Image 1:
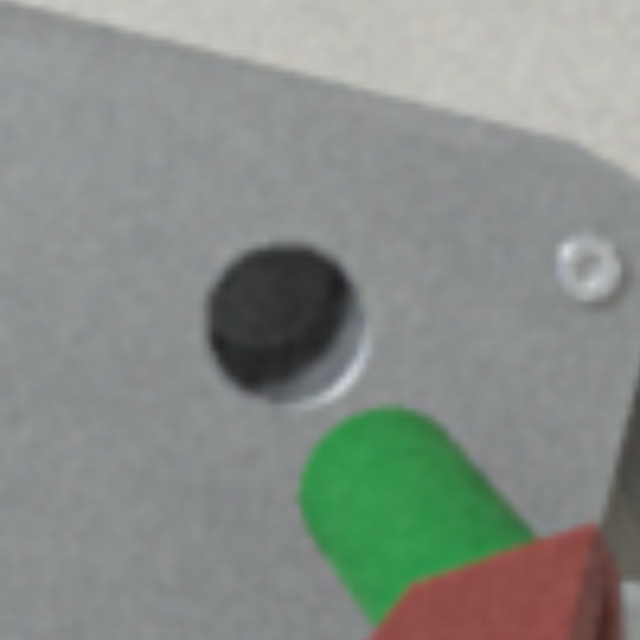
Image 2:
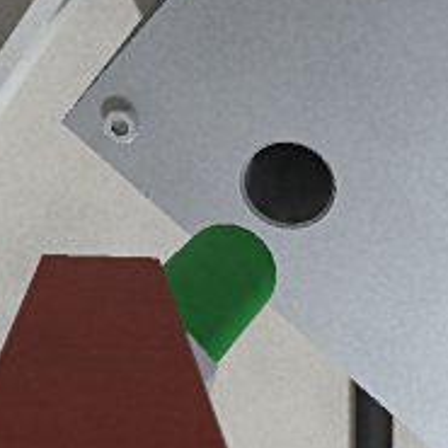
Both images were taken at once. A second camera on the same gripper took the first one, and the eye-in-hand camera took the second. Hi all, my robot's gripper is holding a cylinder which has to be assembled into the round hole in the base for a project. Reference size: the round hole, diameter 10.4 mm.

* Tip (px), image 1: [383, 489]
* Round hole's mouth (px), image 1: [286, 326]
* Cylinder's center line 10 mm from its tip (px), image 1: [437, 560]
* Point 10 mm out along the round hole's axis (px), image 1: [304, 357]
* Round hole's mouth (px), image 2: [287, 185]
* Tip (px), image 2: [228, 271]
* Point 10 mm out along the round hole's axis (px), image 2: [268, 226]
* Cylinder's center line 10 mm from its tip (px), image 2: [196, 305]
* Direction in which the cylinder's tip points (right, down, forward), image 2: [0.37, -0.41, 0.84]
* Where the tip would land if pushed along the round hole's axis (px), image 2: [286, 149]
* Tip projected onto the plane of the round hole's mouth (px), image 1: [322, 384]
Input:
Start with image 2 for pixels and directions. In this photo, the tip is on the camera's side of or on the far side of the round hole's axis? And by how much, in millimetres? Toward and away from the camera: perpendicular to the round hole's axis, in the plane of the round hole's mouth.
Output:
Camera's side, 4.1 mm
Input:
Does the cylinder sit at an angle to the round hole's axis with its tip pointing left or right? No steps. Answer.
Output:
Right
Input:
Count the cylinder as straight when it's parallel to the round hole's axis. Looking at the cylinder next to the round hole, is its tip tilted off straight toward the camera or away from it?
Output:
Its tip is tilted off away from the camera.
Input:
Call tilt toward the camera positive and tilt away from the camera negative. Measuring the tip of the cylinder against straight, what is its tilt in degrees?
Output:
-9°
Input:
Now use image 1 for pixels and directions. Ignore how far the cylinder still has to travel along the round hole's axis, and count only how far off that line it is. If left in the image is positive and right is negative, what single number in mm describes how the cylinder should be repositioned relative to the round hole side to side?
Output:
+2.2 mm
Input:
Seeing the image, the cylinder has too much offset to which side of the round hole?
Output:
The right
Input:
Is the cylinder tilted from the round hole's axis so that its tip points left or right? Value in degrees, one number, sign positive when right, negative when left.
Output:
-8
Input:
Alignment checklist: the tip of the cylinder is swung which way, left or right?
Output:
left
